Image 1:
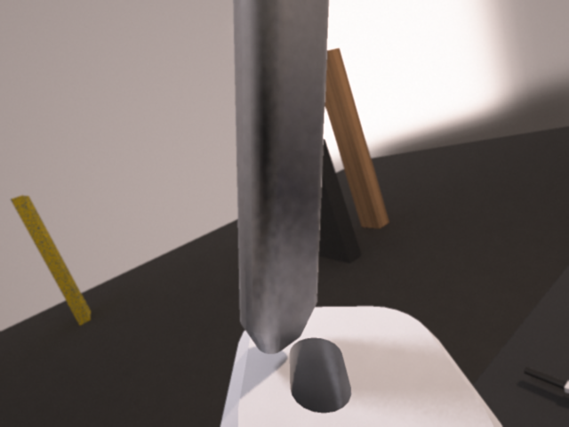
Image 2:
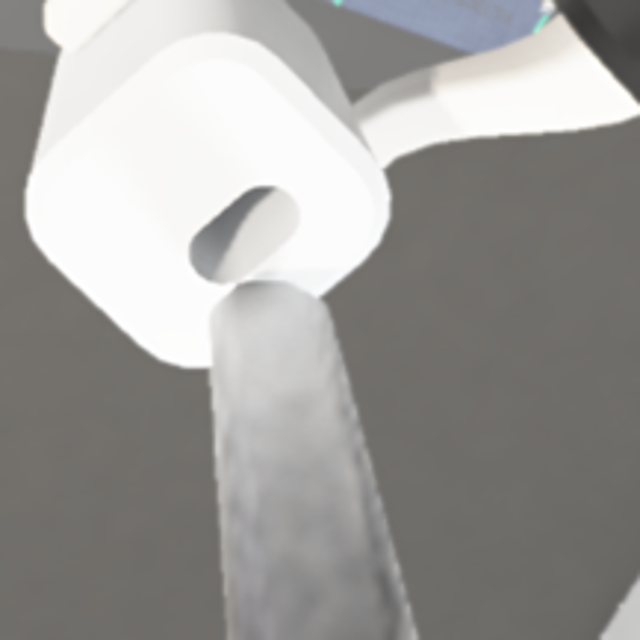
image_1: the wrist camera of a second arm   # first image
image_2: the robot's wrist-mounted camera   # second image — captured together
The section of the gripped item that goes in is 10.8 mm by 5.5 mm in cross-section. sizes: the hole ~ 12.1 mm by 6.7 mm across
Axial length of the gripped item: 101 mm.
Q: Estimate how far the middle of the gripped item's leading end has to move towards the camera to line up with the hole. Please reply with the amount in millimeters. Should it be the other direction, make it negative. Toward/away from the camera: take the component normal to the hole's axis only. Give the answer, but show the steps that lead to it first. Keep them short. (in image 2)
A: Image 2: leading end at (265, 296), hole at (243, 235)
Image 1: leading end at (280, 338), hole at (317, 369)
Let g be the gap along the axis, d the offset away from image 2's camera, and s the offset to the right in image 2
s ≈ 0.9 mm
In image 2 it looks 5.6 mm out along the axis: 0.49 g + 0.87 d - 0.01 s = 5.6
In image 1 it looks 3.1 mm out along the axis: 0.76 g + 0.29 d - 0.58 s = 3.1
Solving: g = 2.9 mm, d = 4.8 mm
So: 4.8

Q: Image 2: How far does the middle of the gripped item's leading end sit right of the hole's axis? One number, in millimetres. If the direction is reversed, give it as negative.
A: 0.9

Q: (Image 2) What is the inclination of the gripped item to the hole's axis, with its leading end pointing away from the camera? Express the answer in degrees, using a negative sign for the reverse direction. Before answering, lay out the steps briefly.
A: If it were straight, the gripped item would be seen about 33° from end-on
It's seen about 31° from end-on
Its tail end leans 33 - 31 = 2° closer to the camera, so its leading end points farther from the camera
So: 2

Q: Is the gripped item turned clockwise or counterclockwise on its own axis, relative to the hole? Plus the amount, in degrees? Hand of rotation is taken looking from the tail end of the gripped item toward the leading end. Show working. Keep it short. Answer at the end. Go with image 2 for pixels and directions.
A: Across its leading end, its midline runs from (229, 297) to (300, 295)
Matched to the hole, that would run from (238, 318) to (291, 274)
So it's rolled about 42° clockwise
So: 42 deg clockwise
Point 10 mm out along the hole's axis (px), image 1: (318, 292)
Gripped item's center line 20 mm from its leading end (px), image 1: (281, 175)
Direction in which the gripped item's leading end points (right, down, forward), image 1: [-0.01, 0.97, 0.24]
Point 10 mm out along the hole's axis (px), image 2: (254, 295)
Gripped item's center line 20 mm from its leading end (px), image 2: (289, 444)
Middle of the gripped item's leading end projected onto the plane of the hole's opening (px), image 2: (261, 278)
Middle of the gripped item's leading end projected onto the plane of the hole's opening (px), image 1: (280, 359)

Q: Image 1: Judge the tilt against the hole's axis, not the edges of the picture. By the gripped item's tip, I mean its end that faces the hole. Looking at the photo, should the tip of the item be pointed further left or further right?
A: It should be pointed further right.
